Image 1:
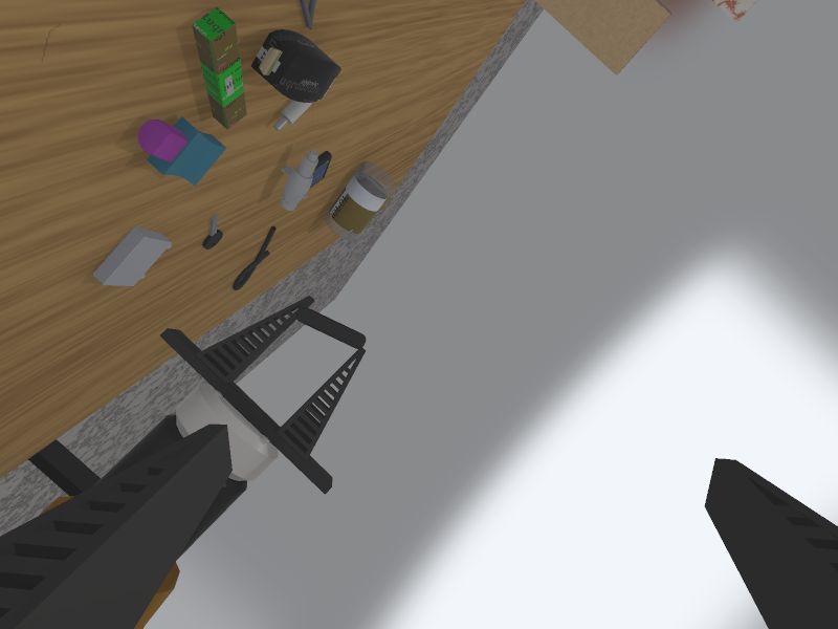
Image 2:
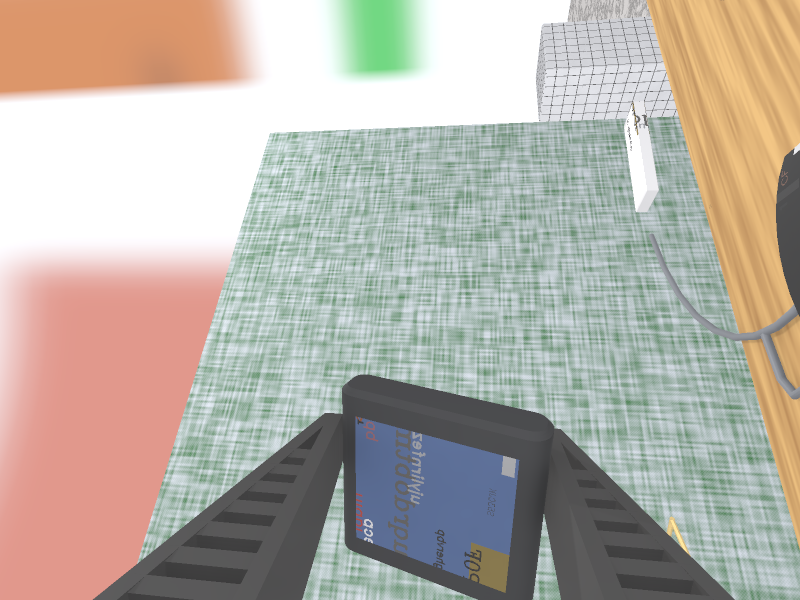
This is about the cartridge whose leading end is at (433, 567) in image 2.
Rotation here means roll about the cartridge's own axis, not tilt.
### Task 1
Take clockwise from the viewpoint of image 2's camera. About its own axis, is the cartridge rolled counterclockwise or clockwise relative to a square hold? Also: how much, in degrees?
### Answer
Clockwise, 19.1°
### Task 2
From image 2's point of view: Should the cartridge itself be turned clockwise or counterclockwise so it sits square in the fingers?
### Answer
Counterclockwise
